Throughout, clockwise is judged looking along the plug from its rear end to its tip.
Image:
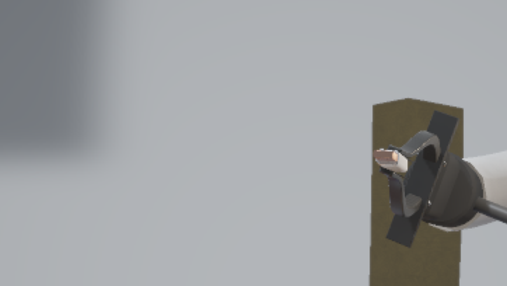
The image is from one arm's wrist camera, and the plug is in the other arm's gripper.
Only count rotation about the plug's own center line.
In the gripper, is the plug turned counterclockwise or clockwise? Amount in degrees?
clockwise, 15.0°
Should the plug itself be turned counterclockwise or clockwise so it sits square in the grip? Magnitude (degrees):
counterclockwise, 15.0°
